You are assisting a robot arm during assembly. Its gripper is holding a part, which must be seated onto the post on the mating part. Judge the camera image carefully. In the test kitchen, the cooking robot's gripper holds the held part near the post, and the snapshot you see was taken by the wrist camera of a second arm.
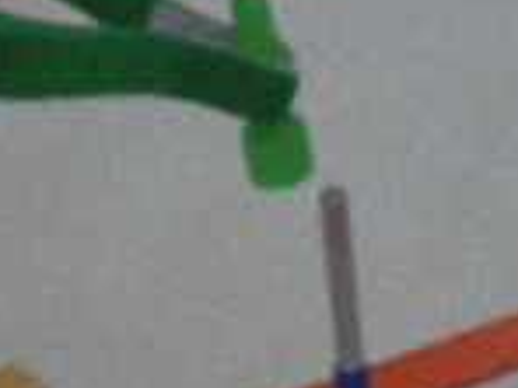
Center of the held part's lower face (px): (282, 174)
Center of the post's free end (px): (332, 191)
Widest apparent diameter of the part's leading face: 66 px
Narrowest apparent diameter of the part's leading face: 31 px
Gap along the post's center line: 0.8 mm
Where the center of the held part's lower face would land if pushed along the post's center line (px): (283, 177)
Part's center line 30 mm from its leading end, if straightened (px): (264, 36)

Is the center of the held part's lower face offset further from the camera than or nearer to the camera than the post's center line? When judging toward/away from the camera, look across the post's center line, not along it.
Further

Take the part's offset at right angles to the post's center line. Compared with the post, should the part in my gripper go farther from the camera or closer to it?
It should go closer to the camera.

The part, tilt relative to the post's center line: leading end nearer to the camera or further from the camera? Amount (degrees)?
Nearer, 1 deg

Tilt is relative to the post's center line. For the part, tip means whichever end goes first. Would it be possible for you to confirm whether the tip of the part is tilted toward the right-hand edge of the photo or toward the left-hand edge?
It is tilted toward the right-hand edge.

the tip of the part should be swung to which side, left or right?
left

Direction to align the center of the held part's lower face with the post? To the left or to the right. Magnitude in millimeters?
Right, 9.4 mm

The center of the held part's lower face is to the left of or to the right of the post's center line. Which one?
Left
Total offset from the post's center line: 12.1 mm
